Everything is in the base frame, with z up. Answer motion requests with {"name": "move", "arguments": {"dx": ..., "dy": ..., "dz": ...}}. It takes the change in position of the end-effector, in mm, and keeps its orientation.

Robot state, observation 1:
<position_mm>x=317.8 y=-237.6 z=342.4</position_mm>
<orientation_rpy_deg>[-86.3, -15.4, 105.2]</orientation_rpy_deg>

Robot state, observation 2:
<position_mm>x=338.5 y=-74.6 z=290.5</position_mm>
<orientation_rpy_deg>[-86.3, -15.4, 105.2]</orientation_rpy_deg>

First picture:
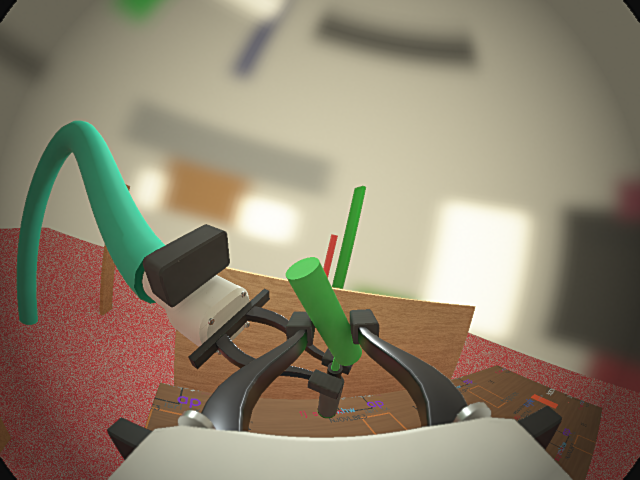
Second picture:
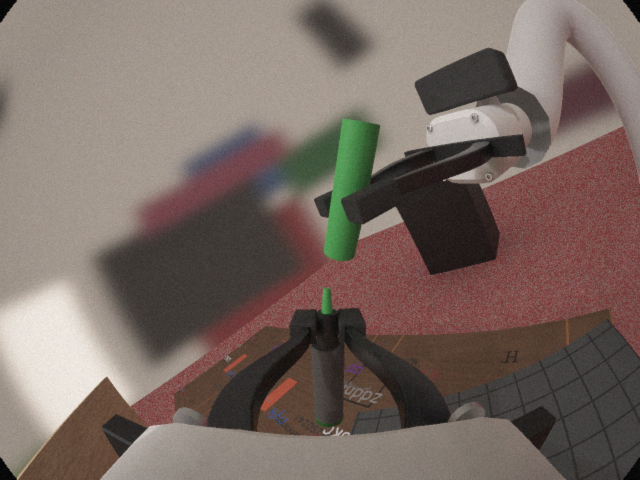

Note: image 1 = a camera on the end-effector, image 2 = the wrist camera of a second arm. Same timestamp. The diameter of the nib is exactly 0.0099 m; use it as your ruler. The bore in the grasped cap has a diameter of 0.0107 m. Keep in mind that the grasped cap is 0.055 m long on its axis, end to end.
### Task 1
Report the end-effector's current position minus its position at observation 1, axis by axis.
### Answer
x=20.7 y=163.0 z=-51.9
